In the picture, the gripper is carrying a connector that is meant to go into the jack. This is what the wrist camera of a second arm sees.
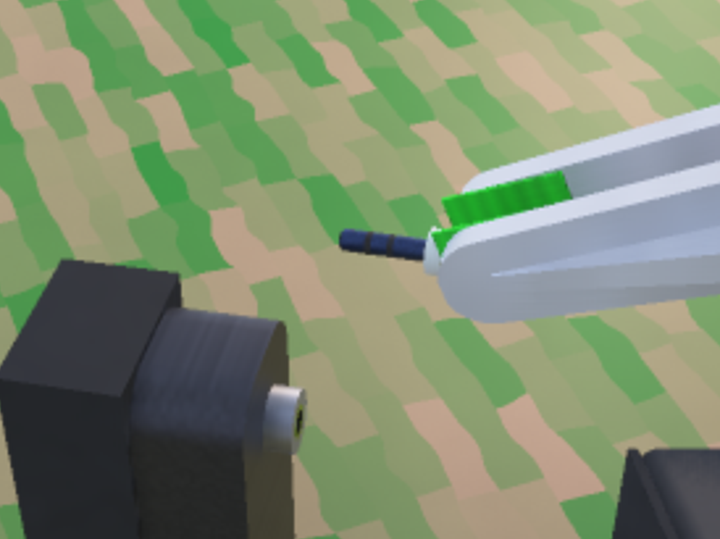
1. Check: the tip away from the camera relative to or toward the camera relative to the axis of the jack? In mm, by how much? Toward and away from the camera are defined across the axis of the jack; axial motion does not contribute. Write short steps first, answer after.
Tip at [340, 239], jack at [299, 421]
Gap along the axis ≈ 0.3 mm
Pushed straight in, it lands at [339, 238]
Its miss has a component of 15.4 px away from the camera
Scale that way ≈ 1.22 px/mm
Offset = 15.4 / 1.22 = 12.6 mm
Answer: Away, 12.6 mm
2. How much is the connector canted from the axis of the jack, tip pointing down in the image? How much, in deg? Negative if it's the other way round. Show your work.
Tip at [340, 239]
10 mm back along its center line: [404, 247]
If it were straight, that would be at [405, 246]
The difference has a component of 1.7 px down in the image
At about 6.64 px/mm, that's 1.7 / 6.64 = 0.3 mm
Its tail end leans asin(0.3 / 10) = 2° that way, so its tip points up in the image
Answer: -2
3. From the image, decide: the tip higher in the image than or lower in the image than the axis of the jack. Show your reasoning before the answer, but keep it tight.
Tip at [340, 239], jack at [299, 421]
Gap along the axis ≈ 0.3 mm
Pushed straight in, it lands at [339, 238]
Its miss has a component of 186.4 px up in the image
Scale that way ≈ 6.69 px/mm
Offset = 186.4 / 6.69 = 27.9 mm
Answer: Higher
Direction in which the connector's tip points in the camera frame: [-0.92, -0.16, 0.36]
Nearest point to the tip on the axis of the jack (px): [300, 422]
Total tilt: 6 degrees
